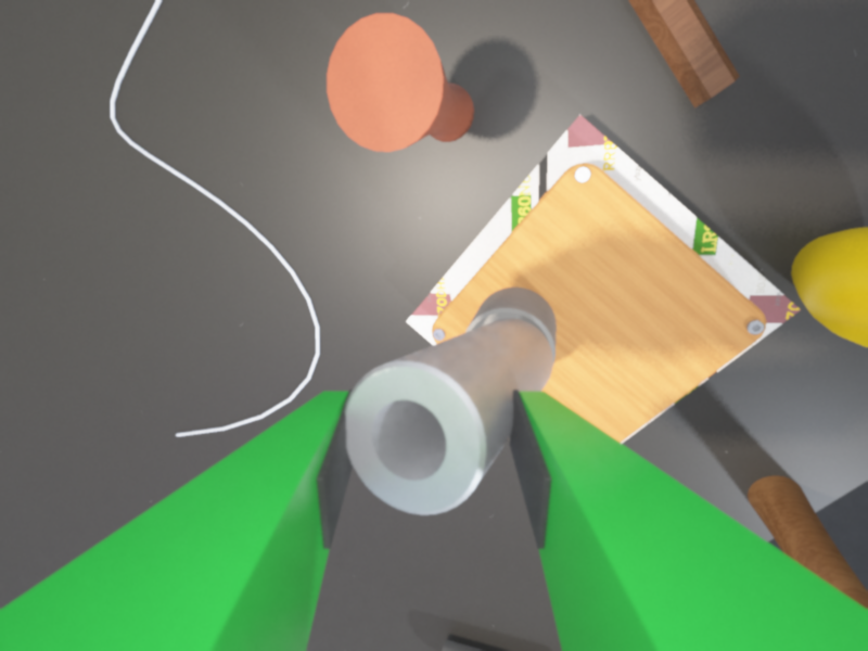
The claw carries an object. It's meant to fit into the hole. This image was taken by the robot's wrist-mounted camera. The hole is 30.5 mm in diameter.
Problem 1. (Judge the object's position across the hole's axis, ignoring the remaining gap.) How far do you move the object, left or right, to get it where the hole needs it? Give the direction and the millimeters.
2 mm left
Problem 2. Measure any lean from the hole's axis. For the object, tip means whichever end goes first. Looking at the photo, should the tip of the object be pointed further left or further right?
It should be pointed further left.
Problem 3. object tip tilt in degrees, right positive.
10
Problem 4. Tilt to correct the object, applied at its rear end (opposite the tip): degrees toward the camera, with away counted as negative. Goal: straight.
-10°
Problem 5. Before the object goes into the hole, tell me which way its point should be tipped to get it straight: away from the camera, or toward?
Toward
